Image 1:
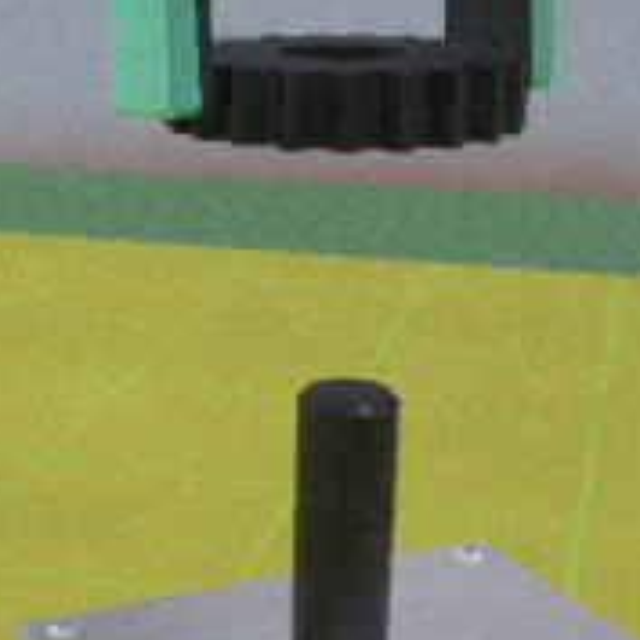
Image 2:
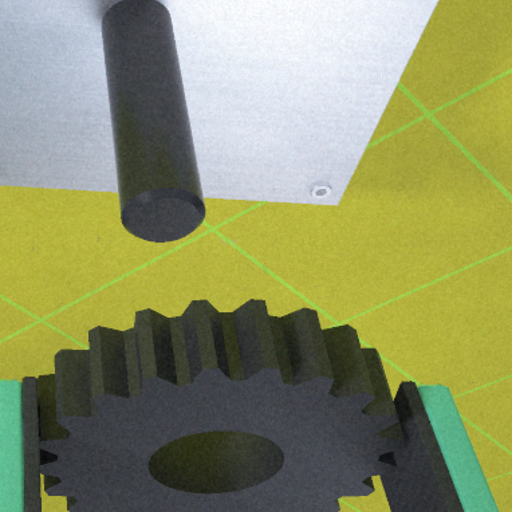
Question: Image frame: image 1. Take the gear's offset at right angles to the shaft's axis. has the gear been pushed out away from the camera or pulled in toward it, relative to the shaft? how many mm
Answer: pushed out away from the camera, 4.3 mm

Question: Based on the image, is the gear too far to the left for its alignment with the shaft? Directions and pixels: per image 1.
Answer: Yes
